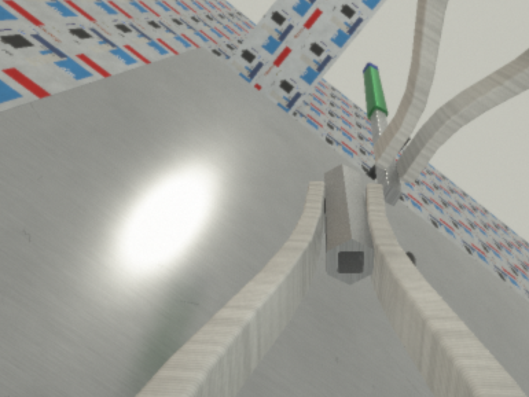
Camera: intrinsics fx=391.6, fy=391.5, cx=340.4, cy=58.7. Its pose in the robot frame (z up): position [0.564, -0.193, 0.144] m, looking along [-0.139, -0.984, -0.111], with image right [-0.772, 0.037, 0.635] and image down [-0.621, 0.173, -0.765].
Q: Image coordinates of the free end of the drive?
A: (390, 195)

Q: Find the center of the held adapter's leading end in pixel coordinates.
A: (341, 181)

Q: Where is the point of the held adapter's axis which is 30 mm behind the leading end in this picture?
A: (348, 241)

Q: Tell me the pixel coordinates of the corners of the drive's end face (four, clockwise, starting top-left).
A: (387, 184), (402, 192), (393, 206), (378, 198)

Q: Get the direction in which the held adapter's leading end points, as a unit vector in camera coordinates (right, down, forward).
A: [-0.06, -0.25, 0.97]

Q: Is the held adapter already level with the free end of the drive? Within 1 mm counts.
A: yes

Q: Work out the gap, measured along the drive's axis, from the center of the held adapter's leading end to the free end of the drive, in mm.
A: 1 mm

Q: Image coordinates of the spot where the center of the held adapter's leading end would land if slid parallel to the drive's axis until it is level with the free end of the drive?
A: (341, 180)

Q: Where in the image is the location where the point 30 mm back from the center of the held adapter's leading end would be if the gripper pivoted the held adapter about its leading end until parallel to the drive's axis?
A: (338, 240)

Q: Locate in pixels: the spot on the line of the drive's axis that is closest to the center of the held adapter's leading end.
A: (390, 196)

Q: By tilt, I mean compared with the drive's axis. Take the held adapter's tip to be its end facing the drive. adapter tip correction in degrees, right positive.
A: 5

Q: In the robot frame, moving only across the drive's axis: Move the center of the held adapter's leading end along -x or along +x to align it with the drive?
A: -x

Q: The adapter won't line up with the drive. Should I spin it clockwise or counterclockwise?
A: Spin it 27° clockwise.

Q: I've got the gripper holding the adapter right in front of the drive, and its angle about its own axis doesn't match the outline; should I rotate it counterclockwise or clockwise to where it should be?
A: Rotate it 27° clockwise.

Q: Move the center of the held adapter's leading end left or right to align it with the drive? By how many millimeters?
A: right, 17 mm

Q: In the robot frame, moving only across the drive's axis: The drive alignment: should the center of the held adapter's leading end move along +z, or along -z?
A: +z

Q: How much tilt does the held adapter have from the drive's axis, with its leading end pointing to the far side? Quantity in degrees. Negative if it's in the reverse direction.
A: -1

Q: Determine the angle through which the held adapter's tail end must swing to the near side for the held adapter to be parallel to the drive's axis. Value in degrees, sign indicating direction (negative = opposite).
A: 1

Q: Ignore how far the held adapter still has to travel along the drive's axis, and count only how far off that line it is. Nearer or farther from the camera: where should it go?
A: farther

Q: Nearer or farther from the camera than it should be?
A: nearer

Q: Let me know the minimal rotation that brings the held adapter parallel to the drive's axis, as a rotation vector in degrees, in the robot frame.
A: [-3, 0, -5]

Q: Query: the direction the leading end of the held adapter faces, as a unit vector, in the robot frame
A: [0.07, -1.00, 0.05]
